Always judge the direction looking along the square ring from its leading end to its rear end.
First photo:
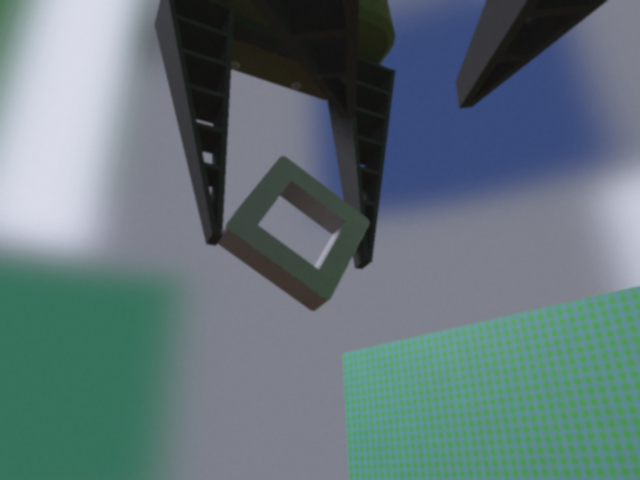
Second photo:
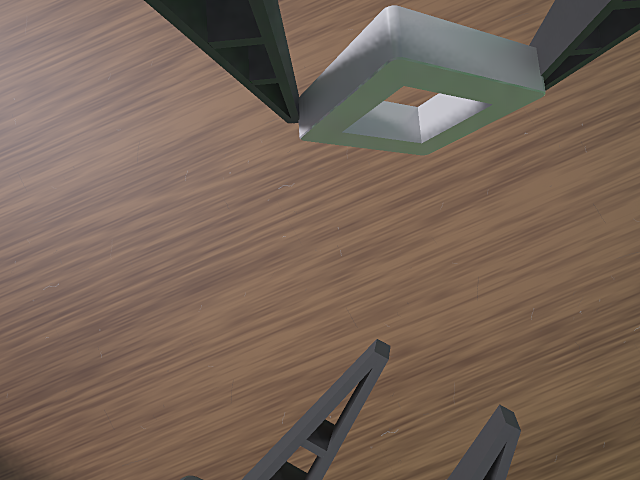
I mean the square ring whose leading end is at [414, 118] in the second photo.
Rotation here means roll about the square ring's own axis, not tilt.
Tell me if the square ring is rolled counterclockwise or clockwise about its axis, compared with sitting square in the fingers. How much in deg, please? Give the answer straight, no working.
31° clockwise

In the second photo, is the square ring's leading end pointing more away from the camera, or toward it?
toward
